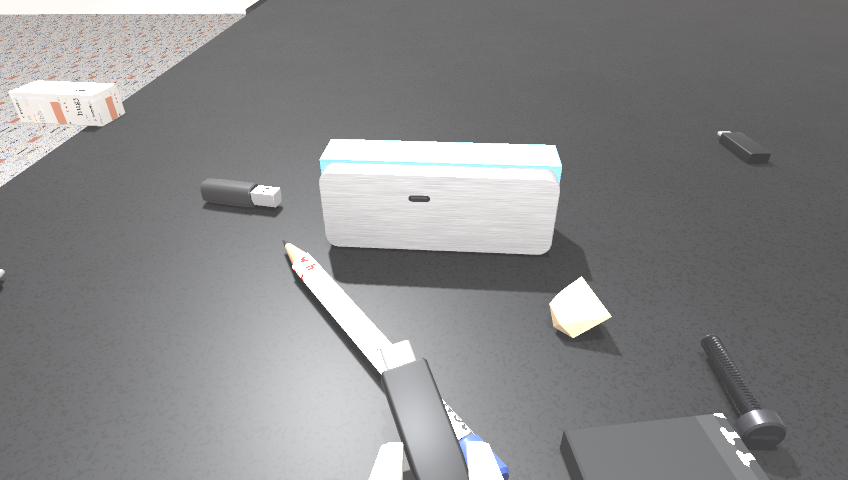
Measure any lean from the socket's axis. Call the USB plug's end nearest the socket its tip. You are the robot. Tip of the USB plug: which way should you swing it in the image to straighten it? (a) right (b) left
a

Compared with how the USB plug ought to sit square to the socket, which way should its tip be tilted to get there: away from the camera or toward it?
Away from the camera

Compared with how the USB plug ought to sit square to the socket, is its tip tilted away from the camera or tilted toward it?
Toward it
